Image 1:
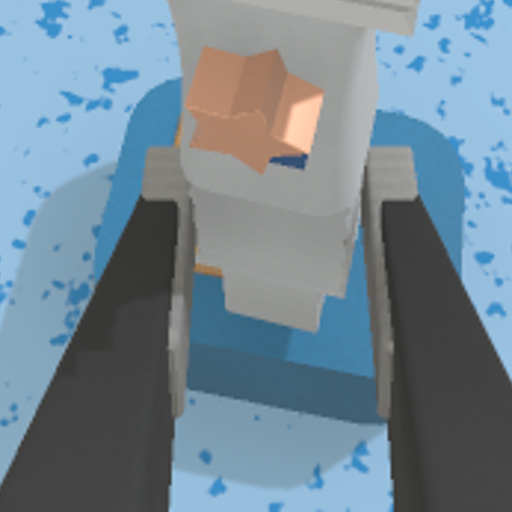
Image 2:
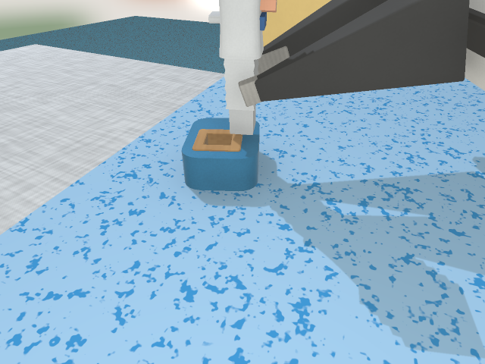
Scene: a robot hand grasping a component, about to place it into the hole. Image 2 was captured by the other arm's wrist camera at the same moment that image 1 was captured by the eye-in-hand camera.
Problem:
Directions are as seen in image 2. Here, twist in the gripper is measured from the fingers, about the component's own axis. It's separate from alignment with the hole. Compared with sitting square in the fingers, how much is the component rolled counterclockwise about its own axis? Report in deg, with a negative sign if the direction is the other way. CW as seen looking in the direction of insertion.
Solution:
-14
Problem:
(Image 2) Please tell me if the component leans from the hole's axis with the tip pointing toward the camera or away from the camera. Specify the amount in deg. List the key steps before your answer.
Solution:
If it were straight, the component would be seen about 66° from end-on
It's seen about 60° from end-on
Its rear end leans 66 - 60 = 6° toward the camera, so its tip points away from the camera
Final answer: Away, 6 degrees
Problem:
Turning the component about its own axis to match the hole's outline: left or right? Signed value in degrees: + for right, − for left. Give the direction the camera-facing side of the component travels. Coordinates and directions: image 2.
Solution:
5
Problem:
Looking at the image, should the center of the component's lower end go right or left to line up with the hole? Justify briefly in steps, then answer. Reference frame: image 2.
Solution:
Tip at (243, 128), hole at (218, 138)
Gap along the axis ≈ 2.8 mm
Pushed straight in, it lands at (243, 134)
Its miss has a component of 24.4 px right
Scale that way ≈ 2.02 px/mm
Offset = 24.4 / 2.02 = 12.1 mm
Final answer: Left
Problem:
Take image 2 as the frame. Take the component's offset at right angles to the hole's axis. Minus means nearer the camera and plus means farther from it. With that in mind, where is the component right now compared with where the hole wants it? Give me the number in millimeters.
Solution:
+4.6 mm
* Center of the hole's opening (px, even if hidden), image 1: (249, 193)
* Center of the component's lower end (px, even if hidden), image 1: (281, 278)
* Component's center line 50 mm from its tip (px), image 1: (280, 55)
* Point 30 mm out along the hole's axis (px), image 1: (269, 74)
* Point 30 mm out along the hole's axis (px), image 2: (215, 77)
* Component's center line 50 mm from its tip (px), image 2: (241, 21)
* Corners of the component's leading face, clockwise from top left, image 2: (234, 123), (255, 124), (252, 135), (230, 133)
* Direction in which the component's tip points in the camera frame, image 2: [0.01, 0.79, 0.62]
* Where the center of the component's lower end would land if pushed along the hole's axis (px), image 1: (279, 287)
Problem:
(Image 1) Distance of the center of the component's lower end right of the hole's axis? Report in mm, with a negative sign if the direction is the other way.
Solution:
6.2
